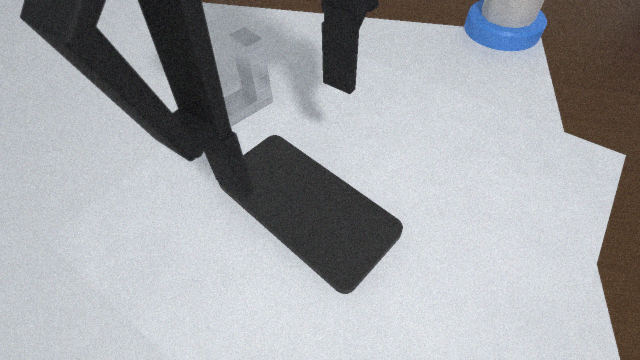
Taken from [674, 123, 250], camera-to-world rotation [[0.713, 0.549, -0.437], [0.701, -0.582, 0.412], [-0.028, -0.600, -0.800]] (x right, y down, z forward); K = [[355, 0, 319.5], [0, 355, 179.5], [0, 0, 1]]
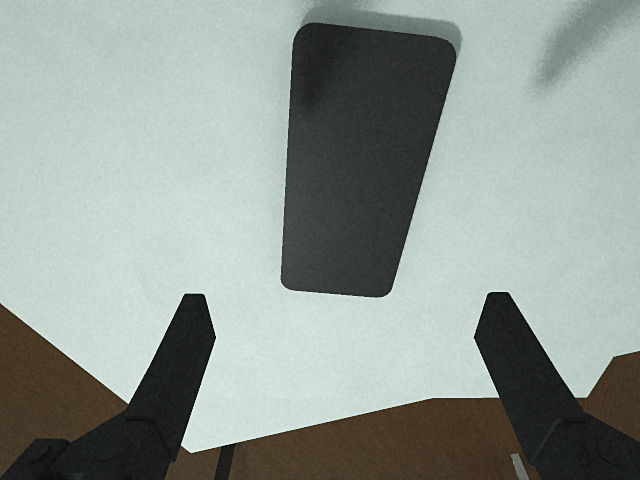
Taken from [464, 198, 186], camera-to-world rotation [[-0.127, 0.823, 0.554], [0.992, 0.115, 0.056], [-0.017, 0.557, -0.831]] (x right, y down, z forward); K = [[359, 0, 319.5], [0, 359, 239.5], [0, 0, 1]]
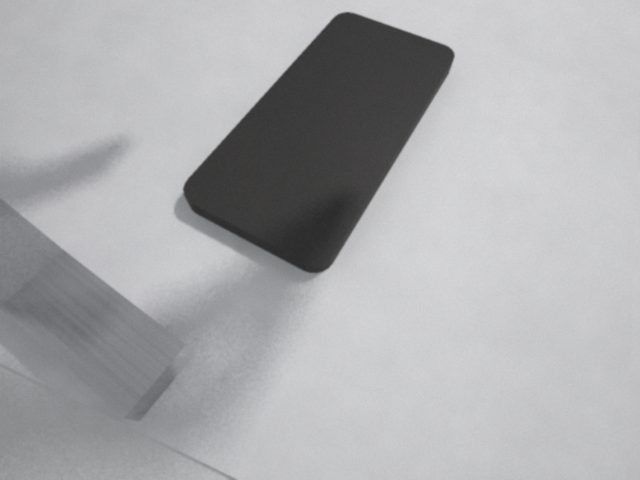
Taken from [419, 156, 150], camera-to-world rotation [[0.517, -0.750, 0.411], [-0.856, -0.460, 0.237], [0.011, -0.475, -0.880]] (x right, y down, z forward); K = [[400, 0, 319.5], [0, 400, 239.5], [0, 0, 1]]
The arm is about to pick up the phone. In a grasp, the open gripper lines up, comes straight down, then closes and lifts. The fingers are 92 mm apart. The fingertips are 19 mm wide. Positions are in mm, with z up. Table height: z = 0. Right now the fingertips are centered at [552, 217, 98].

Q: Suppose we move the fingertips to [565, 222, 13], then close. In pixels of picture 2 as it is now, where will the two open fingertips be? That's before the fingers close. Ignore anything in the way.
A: [262, 221] and [427, 220]

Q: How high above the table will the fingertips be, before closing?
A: 13 mm

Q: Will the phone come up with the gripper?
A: No

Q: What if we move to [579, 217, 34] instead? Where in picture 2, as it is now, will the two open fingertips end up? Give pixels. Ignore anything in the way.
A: [245, 264] and [418, 263]

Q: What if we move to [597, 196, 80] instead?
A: [180, 351] and [384, 351]

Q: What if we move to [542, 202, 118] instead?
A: [139, 339] and [469, 338]
